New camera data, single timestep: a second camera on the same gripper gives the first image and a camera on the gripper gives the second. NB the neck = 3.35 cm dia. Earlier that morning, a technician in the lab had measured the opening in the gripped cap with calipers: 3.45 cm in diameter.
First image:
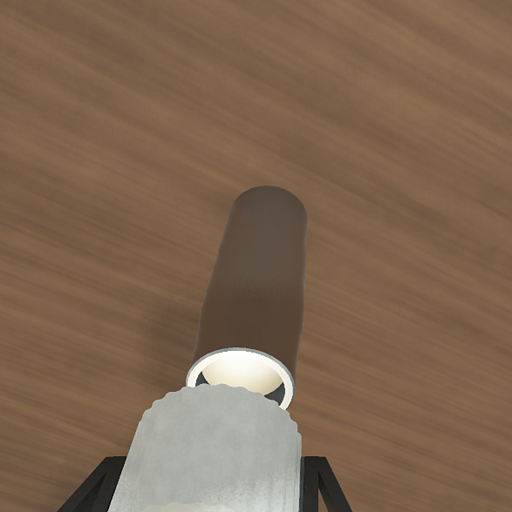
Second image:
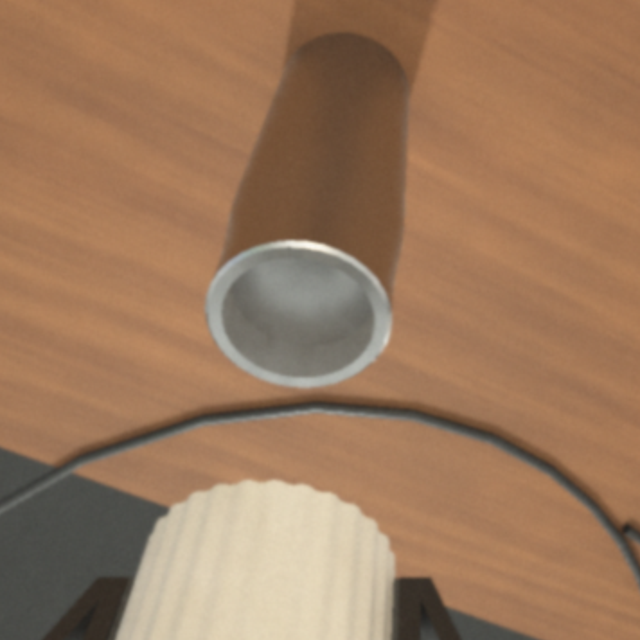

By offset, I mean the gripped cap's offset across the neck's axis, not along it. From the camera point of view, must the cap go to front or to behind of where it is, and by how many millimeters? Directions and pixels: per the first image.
To behind, 20.3 mm
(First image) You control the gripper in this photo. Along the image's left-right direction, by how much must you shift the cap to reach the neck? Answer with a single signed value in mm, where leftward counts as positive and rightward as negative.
-2.9 mm
